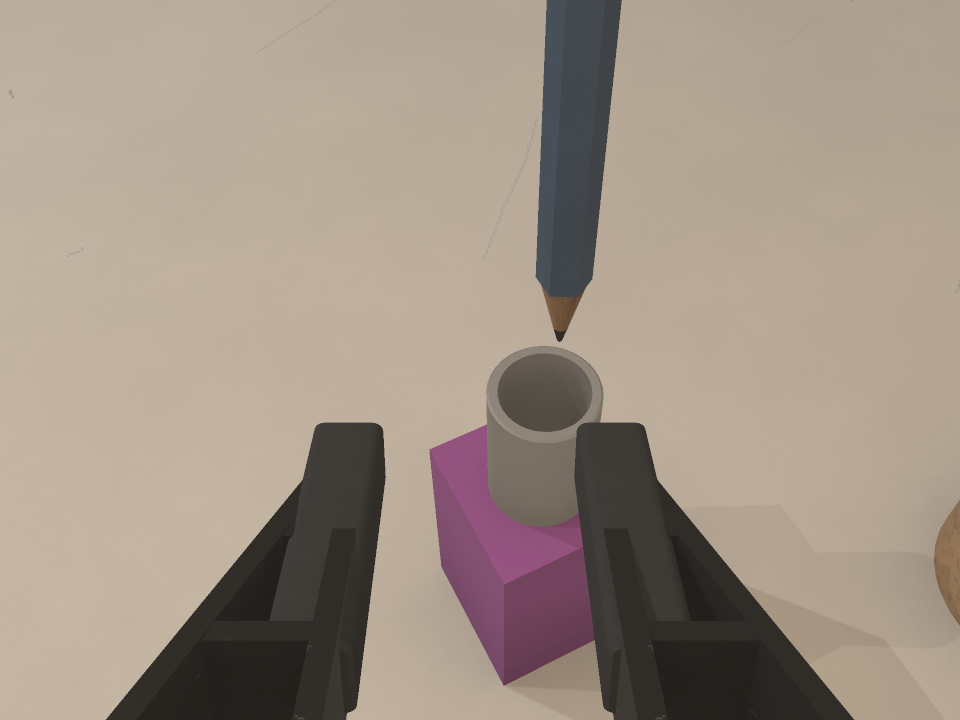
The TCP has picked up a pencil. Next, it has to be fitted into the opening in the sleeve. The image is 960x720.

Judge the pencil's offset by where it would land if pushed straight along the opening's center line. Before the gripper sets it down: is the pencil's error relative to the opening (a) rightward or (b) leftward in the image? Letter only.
a
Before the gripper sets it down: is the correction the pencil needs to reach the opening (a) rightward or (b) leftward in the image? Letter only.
b
